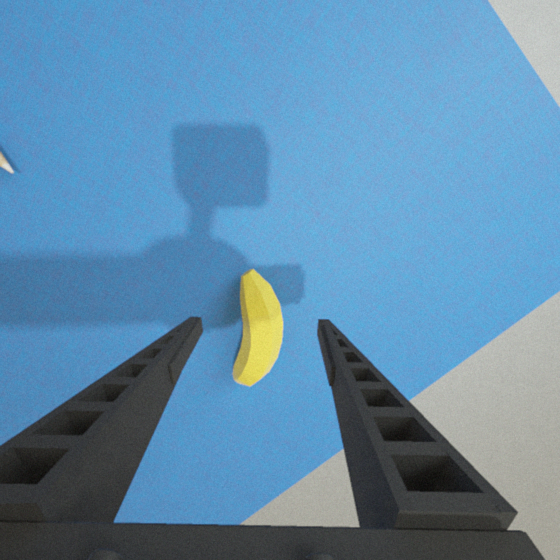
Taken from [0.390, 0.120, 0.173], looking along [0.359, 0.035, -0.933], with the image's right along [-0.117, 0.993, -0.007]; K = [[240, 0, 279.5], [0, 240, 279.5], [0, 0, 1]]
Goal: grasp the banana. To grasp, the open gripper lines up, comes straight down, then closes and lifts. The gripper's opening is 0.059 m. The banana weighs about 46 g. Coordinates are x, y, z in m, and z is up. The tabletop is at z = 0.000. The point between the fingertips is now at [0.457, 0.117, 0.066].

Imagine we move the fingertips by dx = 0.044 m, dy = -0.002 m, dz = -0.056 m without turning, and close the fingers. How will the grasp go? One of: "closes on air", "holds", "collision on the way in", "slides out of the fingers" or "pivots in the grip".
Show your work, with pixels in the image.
Open fingertips: [221, 334] and [295, 335]
Their height above the table: 0.010 m
Way in: clear.
The fingers overlap it by 0.017 m from their tips.
Width at the pads: 0.031 m
Once gripped, the pads press on it about 5° from head-on.
Weight: about 46 g
Center of mass: [257, 337], 0.004 m horizontally from the middle of where it's gripped
The pads can hold that.
Answer: holds

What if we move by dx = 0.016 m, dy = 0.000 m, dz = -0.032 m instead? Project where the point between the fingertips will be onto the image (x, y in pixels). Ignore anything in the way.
[262, 319]

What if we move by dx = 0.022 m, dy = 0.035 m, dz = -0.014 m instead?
[316, 349]

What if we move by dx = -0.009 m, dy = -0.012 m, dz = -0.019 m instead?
[242, 292]
